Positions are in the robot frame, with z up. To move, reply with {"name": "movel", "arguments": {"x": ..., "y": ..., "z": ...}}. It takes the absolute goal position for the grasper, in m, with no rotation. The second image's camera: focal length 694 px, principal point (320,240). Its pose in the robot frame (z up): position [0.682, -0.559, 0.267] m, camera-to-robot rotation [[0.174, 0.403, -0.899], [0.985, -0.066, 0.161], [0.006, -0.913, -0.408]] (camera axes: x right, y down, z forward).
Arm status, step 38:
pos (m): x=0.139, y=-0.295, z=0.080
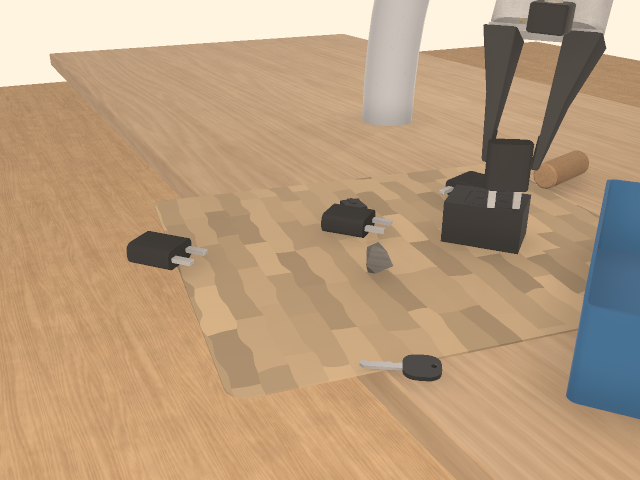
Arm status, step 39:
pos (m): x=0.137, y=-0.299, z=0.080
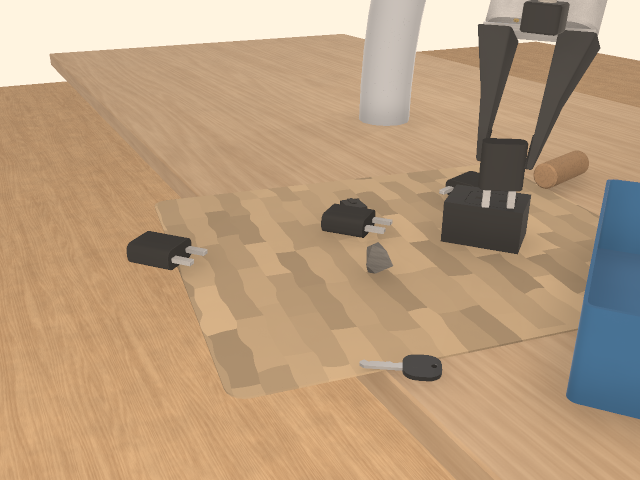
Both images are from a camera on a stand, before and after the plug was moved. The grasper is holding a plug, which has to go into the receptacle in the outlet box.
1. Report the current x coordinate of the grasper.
0.137
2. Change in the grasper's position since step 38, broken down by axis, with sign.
x=-0.002, y=-0.004, z=0.000
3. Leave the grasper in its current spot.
{"name": "movel", "arguments": {"x": 0.137, "y": -0.299, "z": 0.080}}
